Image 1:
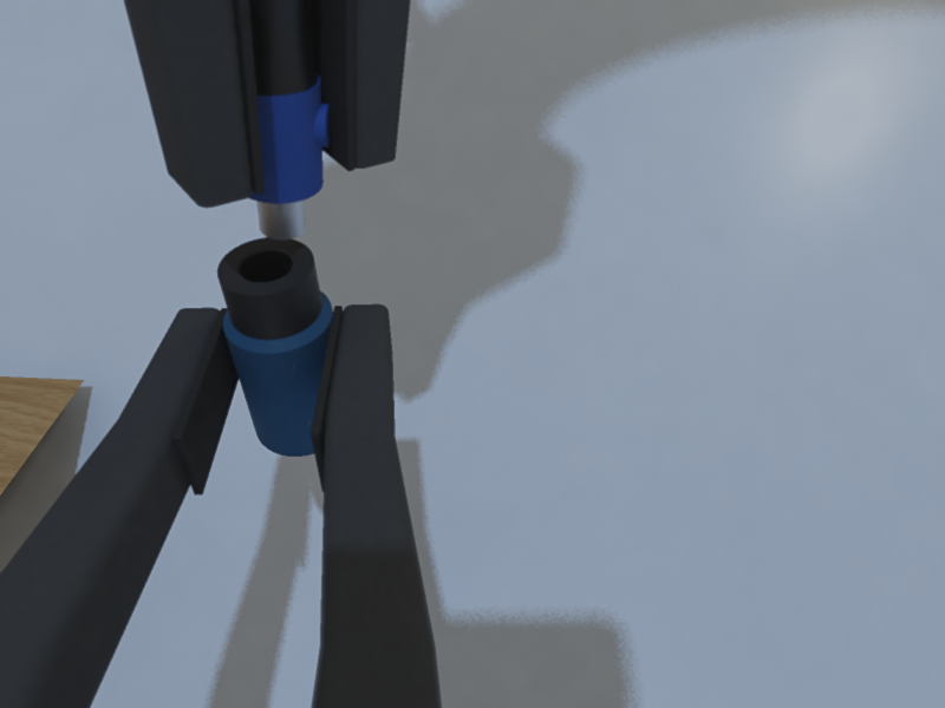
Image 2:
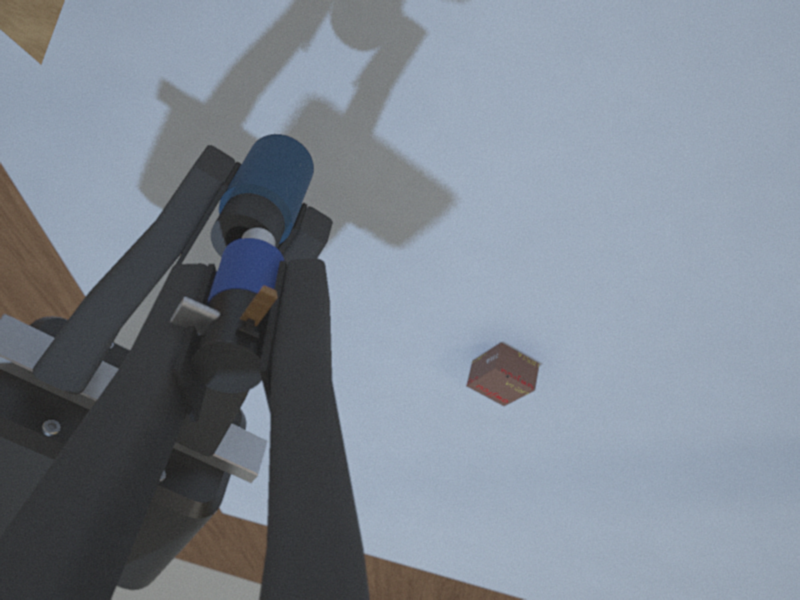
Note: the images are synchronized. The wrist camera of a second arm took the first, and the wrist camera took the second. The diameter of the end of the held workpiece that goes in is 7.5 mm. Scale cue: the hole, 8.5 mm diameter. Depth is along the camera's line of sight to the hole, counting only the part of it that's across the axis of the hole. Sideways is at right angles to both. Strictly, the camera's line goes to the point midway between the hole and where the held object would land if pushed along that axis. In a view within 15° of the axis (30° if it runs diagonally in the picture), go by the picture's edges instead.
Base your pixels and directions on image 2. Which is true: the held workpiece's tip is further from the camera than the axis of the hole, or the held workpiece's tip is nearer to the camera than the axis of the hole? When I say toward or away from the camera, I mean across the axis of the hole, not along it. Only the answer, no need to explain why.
Nearer
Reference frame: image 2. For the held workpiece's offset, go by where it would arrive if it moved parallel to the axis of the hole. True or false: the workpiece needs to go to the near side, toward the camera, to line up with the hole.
False
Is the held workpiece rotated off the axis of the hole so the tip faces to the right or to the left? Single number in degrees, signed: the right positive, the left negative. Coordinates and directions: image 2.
-6
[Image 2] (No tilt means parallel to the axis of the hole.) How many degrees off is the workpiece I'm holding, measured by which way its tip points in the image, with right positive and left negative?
-6°
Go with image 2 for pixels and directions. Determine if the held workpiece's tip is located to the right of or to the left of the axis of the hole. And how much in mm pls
Right, 3.1 mm
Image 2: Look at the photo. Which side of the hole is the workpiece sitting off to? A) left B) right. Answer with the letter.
B
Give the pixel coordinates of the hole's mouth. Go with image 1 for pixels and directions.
[266, 265]
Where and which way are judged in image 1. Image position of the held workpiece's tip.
[282, 228]
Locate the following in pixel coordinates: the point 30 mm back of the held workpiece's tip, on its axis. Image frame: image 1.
[269, 42]
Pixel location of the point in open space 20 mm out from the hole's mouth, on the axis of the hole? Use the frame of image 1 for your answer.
[239, 154]
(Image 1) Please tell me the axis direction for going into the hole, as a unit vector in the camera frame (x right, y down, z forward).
[0.01, 0.72, 0.69]
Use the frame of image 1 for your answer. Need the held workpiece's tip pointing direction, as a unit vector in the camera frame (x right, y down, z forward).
[-0.09, 0.76, 0.64]
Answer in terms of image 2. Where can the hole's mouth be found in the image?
[243, 242]
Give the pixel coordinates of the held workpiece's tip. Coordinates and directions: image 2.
[258, 241]
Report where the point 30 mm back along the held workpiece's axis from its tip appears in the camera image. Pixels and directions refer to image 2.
[236, 331]
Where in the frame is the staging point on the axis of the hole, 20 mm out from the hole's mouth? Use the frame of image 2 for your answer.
[216, 296]
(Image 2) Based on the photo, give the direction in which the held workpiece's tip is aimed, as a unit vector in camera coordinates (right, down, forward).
[-0.02, -0.64, 0.77]
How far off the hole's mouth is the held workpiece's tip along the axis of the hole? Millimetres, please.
3.3 mm
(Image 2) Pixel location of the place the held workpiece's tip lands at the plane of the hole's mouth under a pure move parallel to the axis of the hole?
[262, 232]
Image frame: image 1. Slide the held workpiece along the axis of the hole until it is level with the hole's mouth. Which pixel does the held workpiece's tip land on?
[286, 244]
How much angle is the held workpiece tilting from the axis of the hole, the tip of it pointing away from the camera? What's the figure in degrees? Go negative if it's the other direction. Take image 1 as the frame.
-2
